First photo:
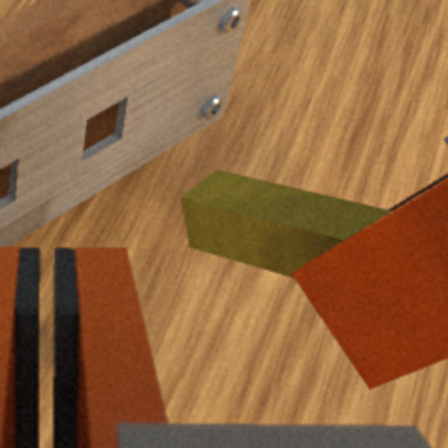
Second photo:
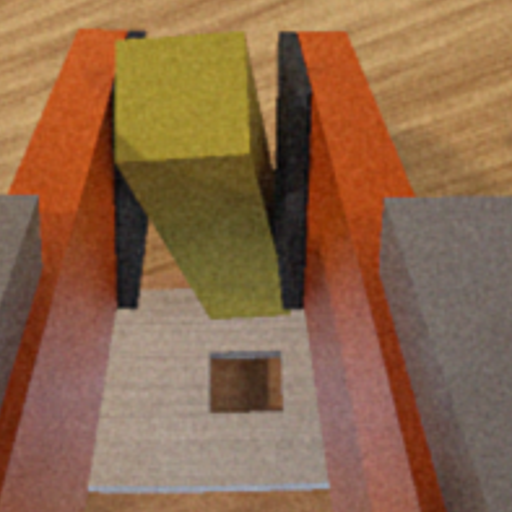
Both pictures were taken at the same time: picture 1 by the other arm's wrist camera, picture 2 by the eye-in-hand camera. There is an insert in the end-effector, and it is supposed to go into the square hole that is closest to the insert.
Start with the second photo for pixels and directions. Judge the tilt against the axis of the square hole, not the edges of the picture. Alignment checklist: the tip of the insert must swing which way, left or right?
left
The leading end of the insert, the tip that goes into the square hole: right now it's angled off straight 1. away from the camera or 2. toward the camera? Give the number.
1
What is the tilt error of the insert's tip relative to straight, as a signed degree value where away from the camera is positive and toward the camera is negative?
+22.9°
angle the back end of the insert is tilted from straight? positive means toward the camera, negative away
+22.9°
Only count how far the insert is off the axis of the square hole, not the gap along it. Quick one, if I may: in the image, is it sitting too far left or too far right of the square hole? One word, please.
right
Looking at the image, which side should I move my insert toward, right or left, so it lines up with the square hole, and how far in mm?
Left, 0.7 mm
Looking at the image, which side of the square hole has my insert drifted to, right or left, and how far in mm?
Right, 0.7 mm
